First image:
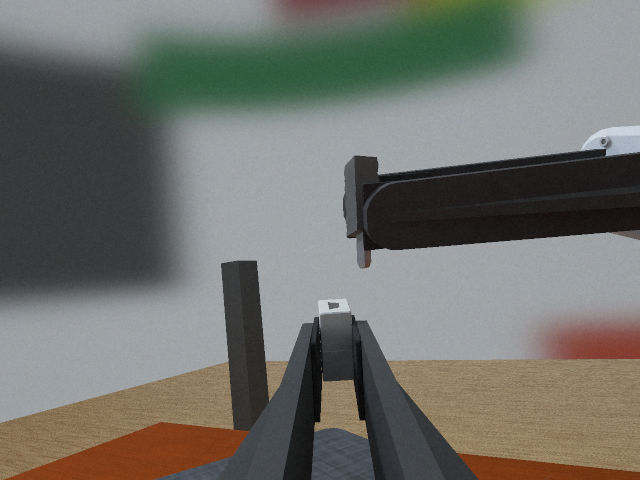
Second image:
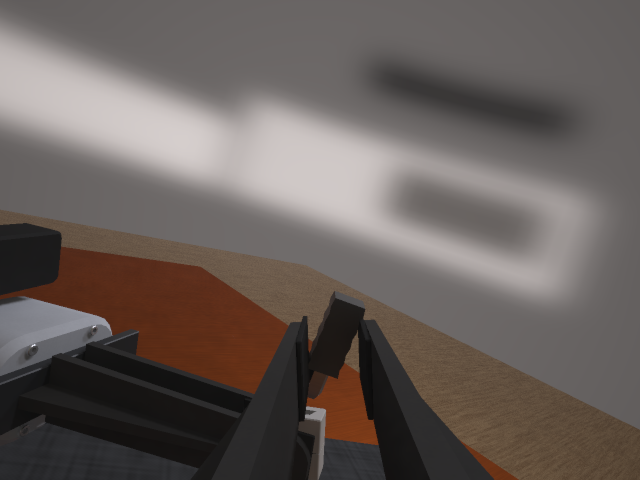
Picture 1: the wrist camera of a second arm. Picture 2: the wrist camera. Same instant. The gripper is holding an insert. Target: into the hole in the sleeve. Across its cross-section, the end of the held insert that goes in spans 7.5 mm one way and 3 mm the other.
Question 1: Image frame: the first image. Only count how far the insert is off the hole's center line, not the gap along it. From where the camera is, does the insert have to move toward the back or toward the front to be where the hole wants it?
front
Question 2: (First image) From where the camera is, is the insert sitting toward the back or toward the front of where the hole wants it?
back
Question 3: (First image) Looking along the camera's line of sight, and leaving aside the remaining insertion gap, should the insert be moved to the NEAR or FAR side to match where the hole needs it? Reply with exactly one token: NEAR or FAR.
NEAR
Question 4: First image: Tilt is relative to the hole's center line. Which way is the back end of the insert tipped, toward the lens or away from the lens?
Away from the lens
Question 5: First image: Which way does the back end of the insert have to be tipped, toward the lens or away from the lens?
Toward the lens
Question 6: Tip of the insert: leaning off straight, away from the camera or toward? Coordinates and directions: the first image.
Toward
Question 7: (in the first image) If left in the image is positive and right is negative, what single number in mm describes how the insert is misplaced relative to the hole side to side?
-11.4 mm
